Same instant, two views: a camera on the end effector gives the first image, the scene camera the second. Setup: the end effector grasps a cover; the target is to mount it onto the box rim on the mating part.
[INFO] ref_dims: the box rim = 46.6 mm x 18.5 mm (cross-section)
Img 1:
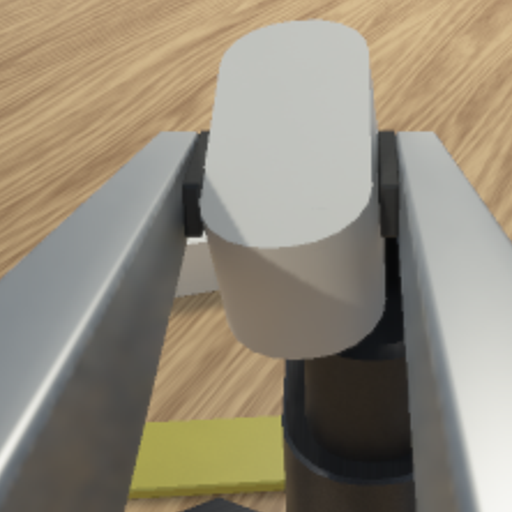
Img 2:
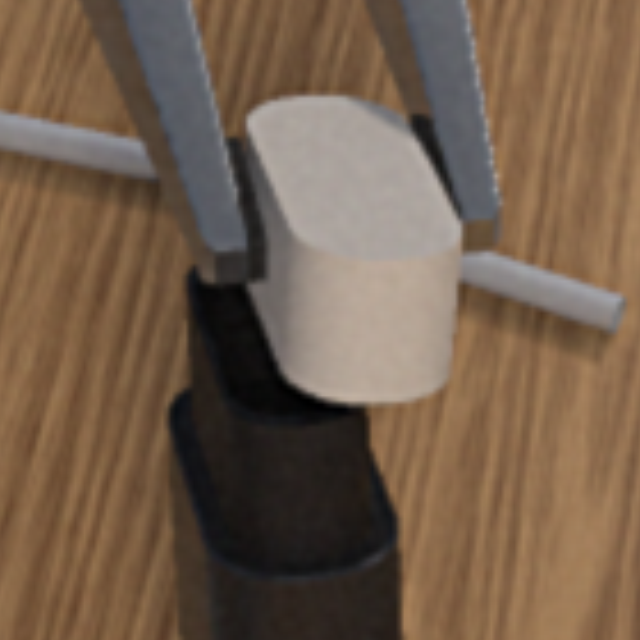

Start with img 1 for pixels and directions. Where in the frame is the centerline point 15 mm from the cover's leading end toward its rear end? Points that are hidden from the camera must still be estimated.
(294, 149)

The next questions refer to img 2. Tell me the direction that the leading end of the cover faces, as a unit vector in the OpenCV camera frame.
[-0.07, 0.89, 0.46]

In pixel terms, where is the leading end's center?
(341, 314)

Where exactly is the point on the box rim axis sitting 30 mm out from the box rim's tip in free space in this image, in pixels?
(264, 127)

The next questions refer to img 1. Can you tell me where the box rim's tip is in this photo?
(370, 242)

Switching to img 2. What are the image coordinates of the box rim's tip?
(273, 334)

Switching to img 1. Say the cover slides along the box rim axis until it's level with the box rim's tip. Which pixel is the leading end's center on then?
(309, 240)

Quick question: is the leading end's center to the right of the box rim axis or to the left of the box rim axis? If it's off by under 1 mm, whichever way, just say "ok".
left

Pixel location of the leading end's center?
(308, 229)

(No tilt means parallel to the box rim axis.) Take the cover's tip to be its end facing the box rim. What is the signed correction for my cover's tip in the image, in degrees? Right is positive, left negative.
-6°

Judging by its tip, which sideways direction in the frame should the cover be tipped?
Left

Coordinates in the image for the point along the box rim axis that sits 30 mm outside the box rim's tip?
(372, 66)

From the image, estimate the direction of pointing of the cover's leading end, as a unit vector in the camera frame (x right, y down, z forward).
[0.11, 0.77, 0.62]

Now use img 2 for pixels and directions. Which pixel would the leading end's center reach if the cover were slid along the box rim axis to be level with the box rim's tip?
(341, 327)

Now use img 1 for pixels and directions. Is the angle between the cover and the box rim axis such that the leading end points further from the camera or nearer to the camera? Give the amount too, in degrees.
further, 2 degrees

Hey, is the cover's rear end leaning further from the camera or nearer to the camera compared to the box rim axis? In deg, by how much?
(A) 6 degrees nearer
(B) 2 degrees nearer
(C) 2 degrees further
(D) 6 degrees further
B

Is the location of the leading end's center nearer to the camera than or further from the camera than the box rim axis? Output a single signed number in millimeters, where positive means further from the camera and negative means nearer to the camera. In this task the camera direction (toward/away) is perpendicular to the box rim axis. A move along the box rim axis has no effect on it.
0.7
